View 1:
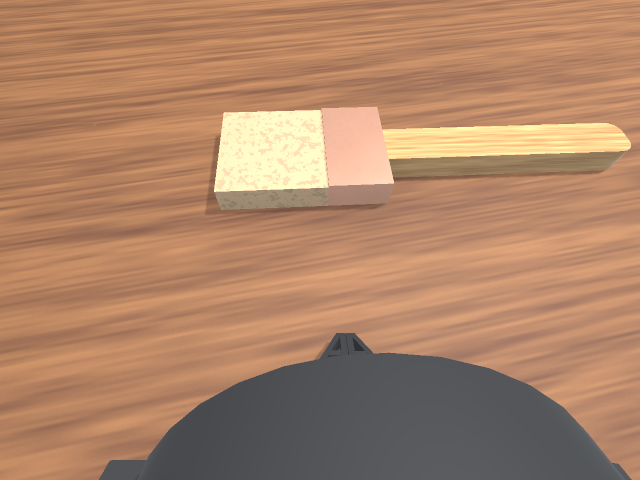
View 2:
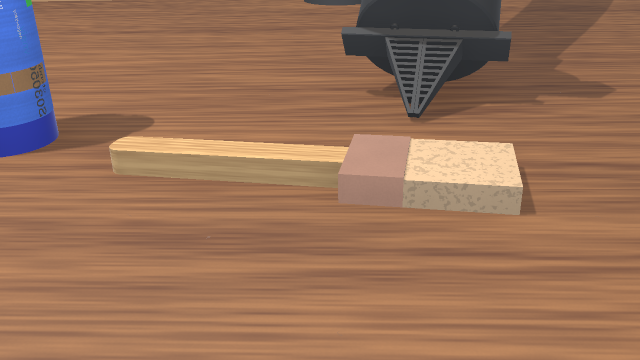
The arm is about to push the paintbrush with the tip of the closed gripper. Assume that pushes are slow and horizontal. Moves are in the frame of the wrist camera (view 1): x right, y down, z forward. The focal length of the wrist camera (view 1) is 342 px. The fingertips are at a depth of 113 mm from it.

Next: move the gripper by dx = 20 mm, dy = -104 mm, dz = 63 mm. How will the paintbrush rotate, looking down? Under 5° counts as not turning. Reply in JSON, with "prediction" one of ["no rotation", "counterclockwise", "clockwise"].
{"prediction": "clockwise"}

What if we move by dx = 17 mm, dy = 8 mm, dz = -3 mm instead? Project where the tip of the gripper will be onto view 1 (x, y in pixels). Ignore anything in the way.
[398, 366]
